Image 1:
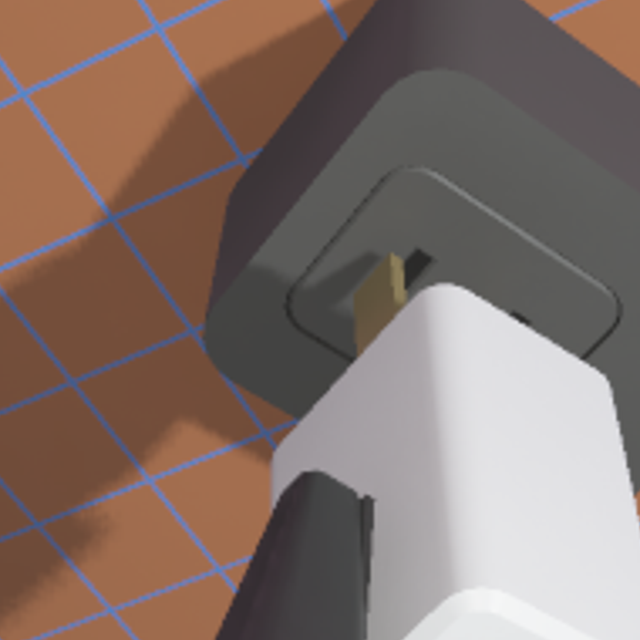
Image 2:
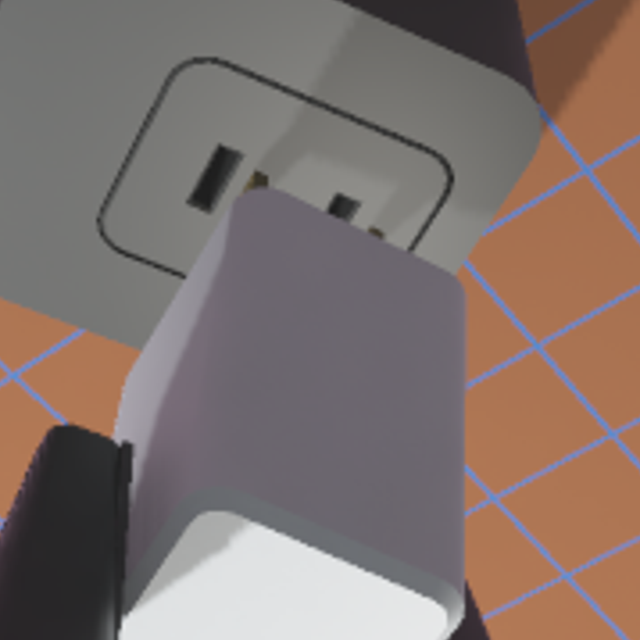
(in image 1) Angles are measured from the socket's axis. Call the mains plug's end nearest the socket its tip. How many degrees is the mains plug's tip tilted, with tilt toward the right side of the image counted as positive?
-5°
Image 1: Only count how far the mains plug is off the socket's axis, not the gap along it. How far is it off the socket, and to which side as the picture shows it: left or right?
2.8 mm to the left
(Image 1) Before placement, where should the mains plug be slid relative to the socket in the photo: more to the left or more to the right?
It should be slid more to the right.
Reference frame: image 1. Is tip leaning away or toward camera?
toward
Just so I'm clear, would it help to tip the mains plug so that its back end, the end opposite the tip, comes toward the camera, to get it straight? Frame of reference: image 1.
Yes
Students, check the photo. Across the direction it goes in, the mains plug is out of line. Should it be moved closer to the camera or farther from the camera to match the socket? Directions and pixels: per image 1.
Farther
